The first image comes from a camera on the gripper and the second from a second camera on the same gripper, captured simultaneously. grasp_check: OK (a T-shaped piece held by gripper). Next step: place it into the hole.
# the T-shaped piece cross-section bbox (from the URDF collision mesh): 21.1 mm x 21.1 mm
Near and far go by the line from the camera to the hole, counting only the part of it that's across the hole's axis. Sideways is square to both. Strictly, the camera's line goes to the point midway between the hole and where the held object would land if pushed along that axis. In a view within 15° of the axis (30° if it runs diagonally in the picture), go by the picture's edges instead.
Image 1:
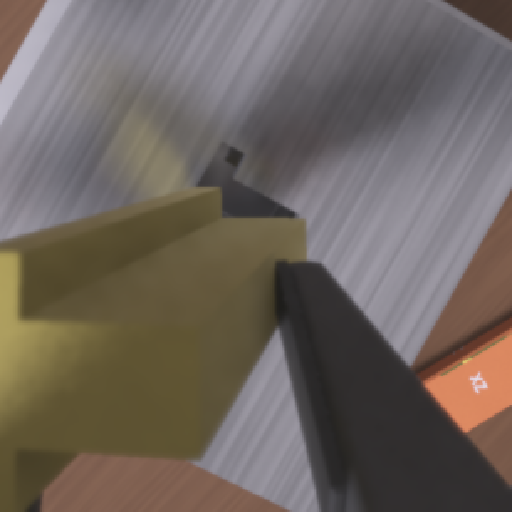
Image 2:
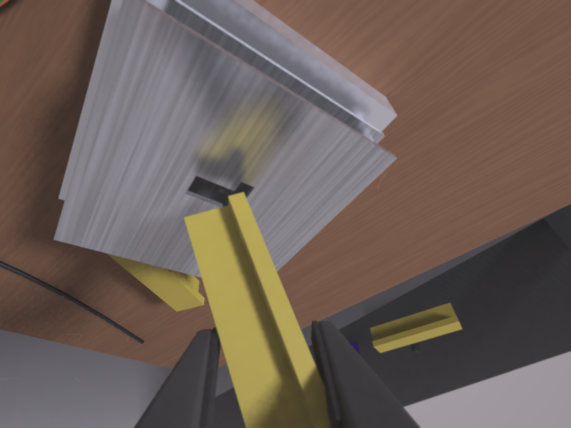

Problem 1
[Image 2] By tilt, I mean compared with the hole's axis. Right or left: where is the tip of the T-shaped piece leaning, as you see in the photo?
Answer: left

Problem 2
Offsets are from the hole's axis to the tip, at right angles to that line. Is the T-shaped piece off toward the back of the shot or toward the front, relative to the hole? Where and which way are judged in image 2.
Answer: Toward the front

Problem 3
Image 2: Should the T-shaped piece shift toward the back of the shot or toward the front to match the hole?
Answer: Toward the back

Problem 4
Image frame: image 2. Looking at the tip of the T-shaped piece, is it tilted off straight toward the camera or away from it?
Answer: Toward

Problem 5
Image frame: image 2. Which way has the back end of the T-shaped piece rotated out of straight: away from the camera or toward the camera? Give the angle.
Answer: Away from the camera, 9°

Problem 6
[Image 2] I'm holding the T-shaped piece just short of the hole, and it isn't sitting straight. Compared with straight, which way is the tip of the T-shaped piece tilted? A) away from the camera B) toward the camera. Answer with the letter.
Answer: B

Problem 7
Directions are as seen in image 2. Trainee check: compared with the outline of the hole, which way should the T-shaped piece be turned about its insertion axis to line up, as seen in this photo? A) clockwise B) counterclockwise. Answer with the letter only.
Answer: A
